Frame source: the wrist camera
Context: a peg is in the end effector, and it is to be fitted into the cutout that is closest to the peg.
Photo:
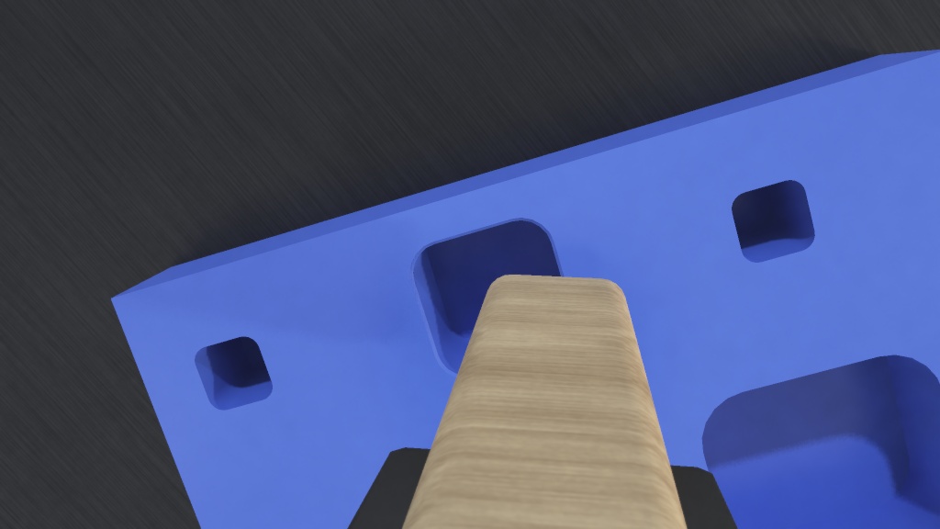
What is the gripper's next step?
Swing the peg's back end 3 degrees right, pivoting on its tip. Twist it 18 degrees counterclockwise, as seen from its back end. Move the peg 11 mm left and 4 mm up in the image. Then slide it straight in.
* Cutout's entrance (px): (493, 300)
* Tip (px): (553, 343)
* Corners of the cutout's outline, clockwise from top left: (404, 253), (542, 213), (581, 347), (446, 383)
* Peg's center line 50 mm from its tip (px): (548, 469)
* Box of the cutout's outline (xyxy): [404, 213, 581, 383]
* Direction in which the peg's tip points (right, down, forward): [0.11, -0.22, 0.97]
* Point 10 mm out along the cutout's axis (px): (492, 313)
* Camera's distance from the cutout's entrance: 16.8 cm
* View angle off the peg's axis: 18 degrees
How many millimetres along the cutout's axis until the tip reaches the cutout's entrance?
Can't tell exactly when looking along the axis: probably 4 to 22 mm. A look from the side would settle it.
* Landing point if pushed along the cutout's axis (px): (550, 318)
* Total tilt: 3 degrees
